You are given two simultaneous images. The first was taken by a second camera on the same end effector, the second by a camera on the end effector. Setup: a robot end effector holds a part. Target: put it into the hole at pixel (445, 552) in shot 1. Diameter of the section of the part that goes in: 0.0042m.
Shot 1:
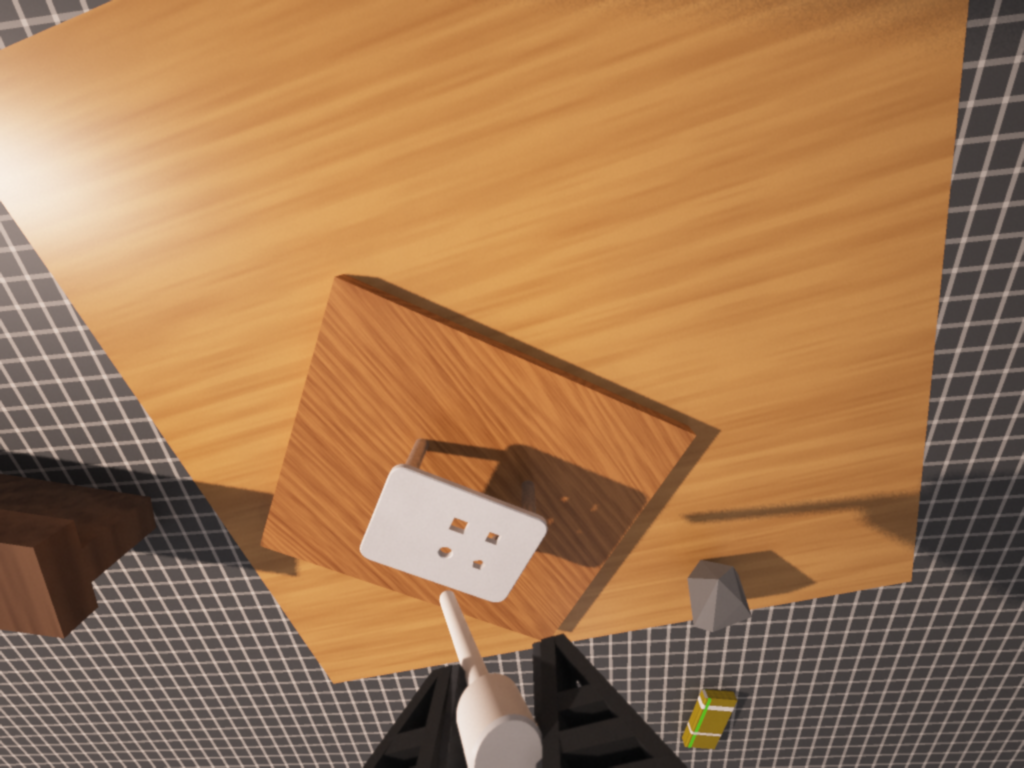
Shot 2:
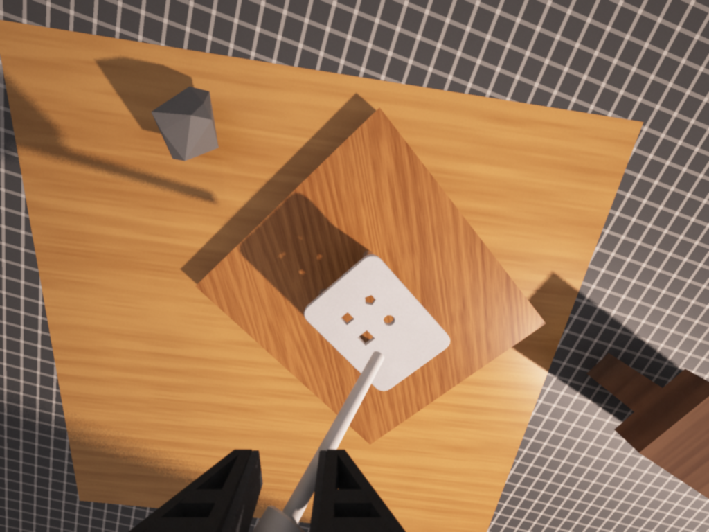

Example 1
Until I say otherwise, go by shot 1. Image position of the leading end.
(447, 598)
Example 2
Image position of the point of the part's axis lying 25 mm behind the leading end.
(463, 639)
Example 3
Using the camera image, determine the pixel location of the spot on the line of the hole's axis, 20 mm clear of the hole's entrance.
(433, 605)
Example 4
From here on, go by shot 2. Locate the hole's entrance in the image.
(388, 320)
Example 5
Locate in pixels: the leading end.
(378, 355)
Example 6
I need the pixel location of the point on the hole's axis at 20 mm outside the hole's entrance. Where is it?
(395, 346)
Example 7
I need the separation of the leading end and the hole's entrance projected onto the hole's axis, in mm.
21.7 mm
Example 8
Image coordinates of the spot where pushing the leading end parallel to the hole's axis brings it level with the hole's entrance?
(374, 325)
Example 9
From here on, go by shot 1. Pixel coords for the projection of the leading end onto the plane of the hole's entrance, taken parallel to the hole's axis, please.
(458, 541)
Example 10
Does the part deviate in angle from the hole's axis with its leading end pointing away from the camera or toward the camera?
Away
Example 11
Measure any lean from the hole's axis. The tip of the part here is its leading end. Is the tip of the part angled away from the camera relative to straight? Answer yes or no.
yes
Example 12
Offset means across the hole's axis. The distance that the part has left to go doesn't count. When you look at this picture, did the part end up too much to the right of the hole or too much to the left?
right
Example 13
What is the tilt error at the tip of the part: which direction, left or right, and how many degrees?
Left, 11°
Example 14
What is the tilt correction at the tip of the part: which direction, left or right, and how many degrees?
Right, 11°
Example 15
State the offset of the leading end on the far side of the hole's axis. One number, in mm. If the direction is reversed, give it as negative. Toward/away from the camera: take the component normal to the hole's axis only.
-5.6
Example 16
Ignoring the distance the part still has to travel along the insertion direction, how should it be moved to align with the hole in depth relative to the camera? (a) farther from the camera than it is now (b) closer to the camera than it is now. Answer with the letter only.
a
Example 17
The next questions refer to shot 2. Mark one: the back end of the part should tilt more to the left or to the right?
right
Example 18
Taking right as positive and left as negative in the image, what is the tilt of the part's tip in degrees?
32°
